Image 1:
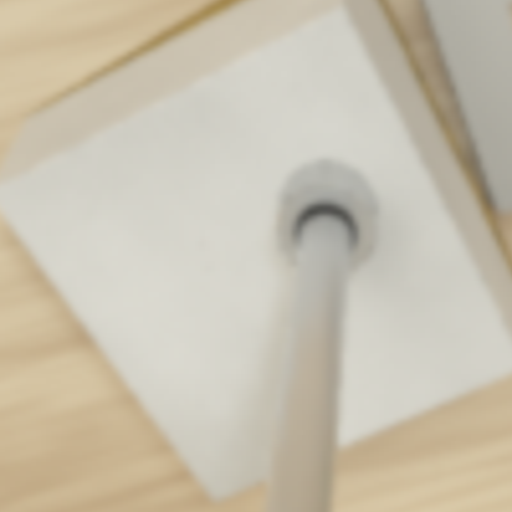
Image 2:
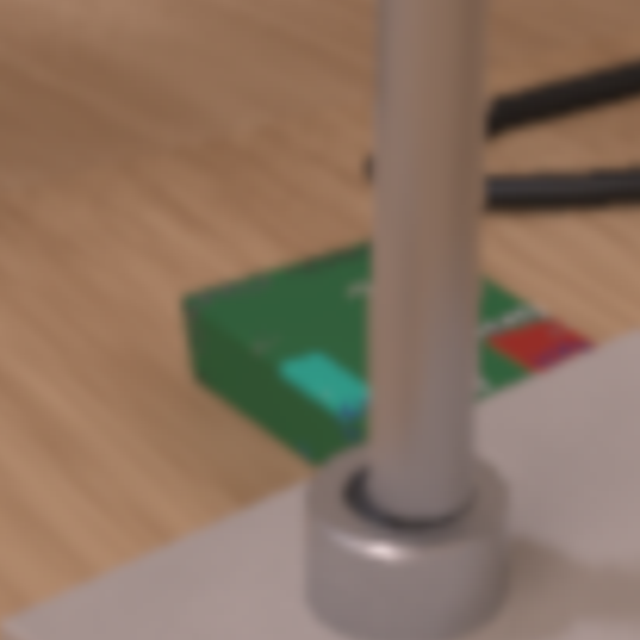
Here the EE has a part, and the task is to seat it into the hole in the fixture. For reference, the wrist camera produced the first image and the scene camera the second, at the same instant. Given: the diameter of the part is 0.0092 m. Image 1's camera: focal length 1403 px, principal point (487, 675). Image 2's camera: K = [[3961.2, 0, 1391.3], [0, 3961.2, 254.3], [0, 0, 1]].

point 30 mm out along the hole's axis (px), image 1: (317, 315)
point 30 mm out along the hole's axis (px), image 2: (415, 204)
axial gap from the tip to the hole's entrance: 0 mm
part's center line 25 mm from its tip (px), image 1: (319, 307)
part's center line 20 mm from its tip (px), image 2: (425, 300)
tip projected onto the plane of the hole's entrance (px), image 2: (420, 491)
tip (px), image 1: (326, 239)
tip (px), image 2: (421, 489)
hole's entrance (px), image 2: (408, 493)

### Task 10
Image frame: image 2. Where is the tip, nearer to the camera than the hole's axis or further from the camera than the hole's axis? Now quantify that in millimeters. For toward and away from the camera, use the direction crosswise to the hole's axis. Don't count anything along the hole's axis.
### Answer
0 mm
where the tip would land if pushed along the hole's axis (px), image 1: (326, 239)
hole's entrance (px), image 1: (325, 233)
